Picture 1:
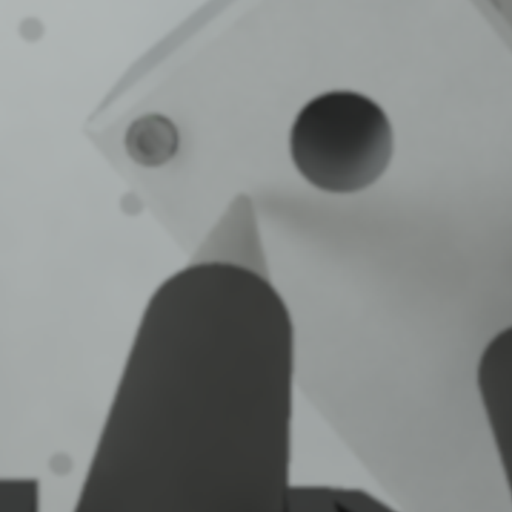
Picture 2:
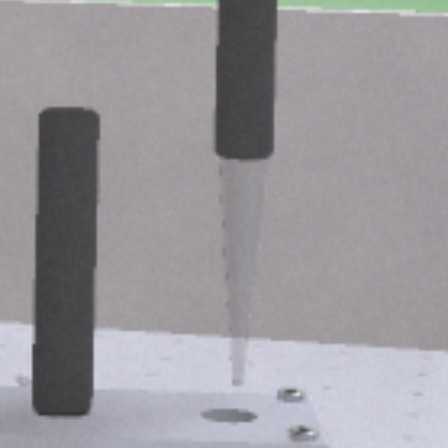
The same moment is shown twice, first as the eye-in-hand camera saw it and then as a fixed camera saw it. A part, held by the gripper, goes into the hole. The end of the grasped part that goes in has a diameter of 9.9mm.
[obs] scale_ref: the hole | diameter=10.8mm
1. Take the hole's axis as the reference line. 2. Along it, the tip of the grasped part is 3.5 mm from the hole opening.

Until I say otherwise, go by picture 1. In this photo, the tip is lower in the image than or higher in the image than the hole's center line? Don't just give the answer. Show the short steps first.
Tip at [241, 202], hole at [341, 142]
Gap along the axis ≈ 3.5 mm
Pushed straight in, it lands at [243, 195]
Its miss has a component of 54.1 px toward the bottom of the picture
Scale that way ≈ 9.49 px/mm
Offset = 54.1 / 9.49 = 5.7 mm
So: Lower

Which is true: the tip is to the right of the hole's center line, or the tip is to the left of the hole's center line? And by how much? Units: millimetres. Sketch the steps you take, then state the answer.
Tip at [241, 202], hole at [341, 142]
Gap along the axis ≈ 3.5 mm
Pushed straight in, it lands at [243, 195]
Its miss has a component of 98.3 px left
Scale that way ≈ 9.63 px/mm
Offset = 98.3 / 9.63 = 10.2 mm
So: Left, 10.2 mm
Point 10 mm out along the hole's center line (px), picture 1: [343, 161]
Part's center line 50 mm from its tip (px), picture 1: [212, 360]
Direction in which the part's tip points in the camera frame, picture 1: [0.05, -0.14, 0.99]
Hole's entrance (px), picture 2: [228, 415]
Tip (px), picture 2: [237, 383]
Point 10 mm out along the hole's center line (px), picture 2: [230, 362]
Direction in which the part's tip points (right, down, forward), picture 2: [-0.03, 1.00, 0.01]
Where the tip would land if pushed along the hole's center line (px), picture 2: [237, 401]

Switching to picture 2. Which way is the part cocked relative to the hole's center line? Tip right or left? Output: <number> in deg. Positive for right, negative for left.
0
